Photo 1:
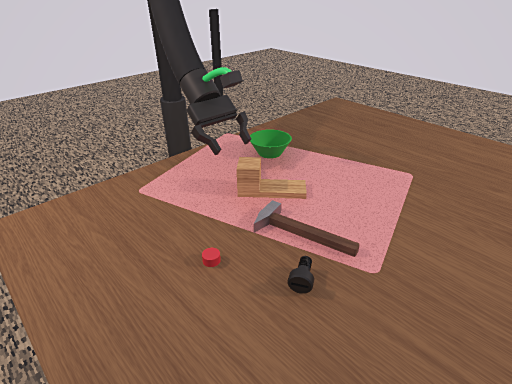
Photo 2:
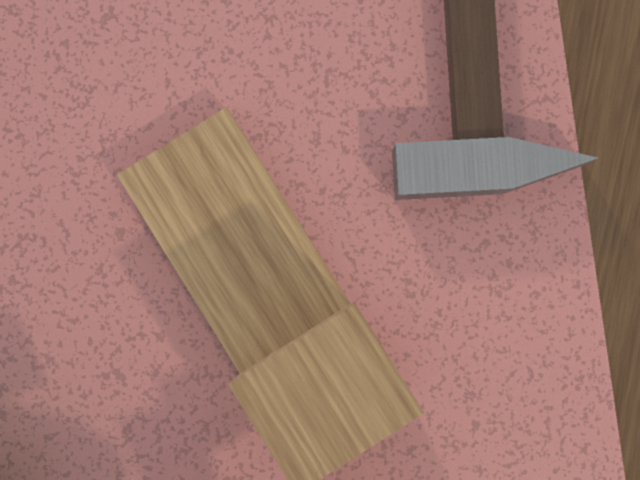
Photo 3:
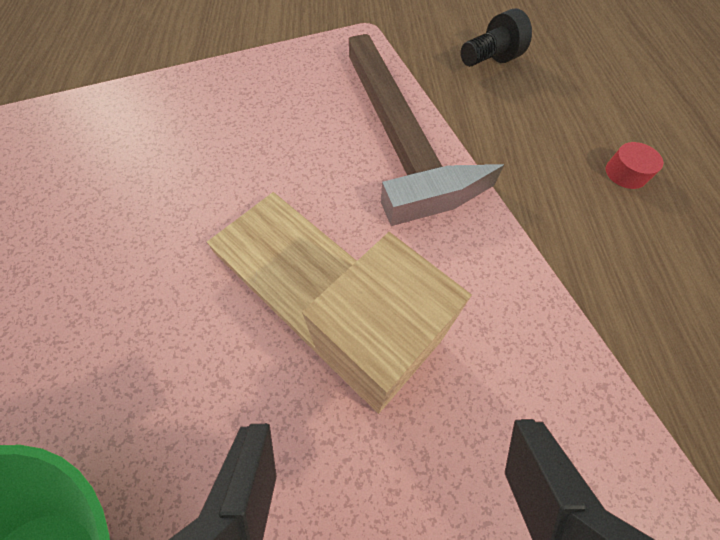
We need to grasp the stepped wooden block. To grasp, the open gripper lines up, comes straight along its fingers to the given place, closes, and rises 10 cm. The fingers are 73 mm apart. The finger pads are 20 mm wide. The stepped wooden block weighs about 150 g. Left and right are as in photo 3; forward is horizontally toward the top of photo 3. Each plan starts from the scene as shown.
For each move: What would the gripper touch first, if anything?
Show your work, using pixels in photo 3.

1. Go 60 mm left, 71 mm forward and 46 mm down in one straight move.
Path of the gripper's tip: (391, 448) to (260, 296)
Height above the table: 84 mm to 38 mm
After 43 mm, a finger hits the stepped wooden block at (416, 358).
Answer: The stepped wooden block

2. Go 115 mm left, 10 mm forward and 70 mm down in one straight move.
Path of the gripper's tip: (391, 448) to (144, 430)
Height above the table: 84 mm to 14 mm
After 82 mm, a finger hits the bowl at (88, 485).
Answer: The bowl
